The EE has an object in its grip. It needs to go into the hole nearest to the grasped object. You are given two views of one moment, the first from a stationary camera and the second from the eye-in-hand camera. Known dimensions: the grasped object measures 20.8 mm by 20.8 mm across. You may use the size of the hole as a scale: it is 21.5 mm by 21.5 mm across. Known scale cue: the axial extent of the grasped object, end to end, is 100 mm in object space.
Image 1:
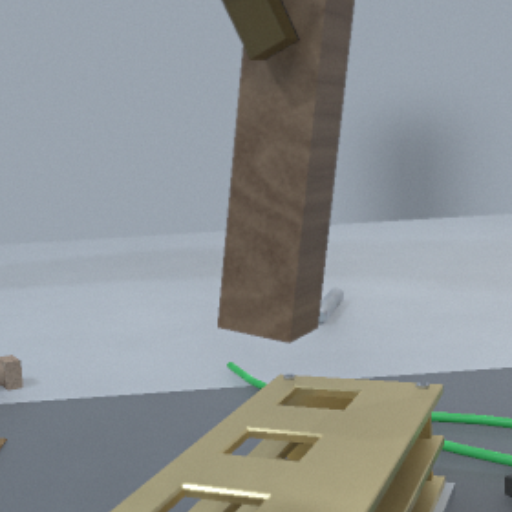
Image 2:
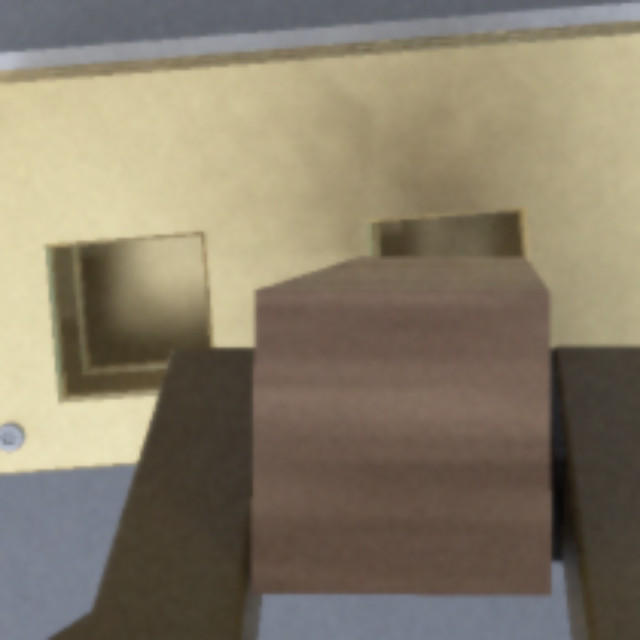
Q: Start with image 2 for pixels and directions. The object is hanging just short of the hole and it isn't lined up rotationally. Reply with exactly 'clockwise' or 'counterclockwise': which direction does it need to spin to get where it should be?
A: counterclockwise
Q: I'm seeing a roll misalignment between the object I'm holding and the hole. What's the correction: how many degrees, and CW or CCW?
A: 4° CCW
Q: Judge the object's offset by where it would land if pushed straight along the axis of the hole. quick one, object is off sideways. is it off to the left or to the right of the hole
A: to the left
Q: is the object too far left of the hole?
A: yes
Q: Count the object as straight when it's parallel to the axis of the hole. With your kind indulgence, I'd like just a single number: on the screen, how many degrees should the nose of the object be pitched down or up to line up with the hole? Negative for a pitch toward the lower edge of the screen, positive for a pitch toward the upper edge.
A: +8°
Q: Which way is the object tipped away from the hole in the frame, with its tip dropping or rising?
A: dropping
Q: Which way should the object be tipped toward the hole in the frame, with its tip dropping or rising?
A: rising
